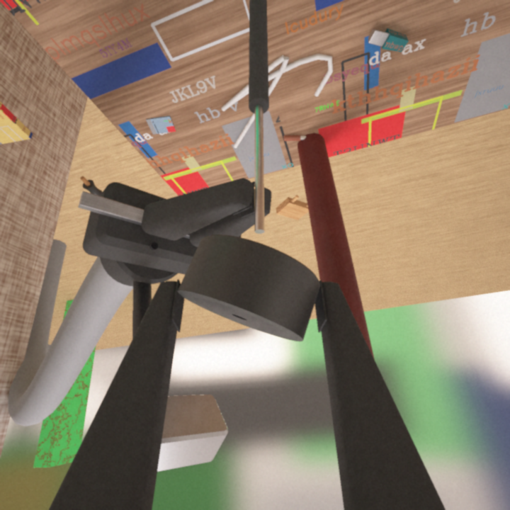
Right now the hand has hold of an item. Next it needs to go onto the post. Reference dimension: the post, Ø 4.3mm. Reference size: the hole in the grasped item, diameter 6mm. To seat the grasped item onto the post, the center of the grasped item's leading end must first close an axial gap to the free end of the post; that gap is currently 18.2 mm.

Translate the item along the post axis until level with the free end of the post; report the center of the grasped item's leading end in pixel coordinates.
(259, 222)
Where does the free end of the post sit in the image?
(259, 231)
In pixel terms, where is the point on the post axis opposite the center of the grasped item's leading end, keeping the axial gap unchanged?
(259, 271)
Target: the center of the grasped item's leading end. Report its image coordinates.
(259, 265)
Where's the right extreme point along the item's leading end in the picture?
(319, 286)
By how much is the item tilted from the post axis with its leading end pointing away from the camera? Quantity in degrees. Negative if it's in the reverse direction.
-1
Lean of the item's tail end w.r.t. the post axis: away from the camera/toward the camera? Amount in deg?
1° away
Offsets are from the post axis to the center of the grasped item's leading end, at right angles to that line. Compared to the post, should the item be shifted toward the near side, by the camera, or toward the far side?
Toward the far side, 8.8 mm.
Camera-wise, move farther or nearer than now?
Farther
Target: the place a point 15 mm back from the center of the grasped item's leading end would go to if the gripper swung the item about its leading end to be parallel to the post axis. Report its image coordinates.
(259, 303)
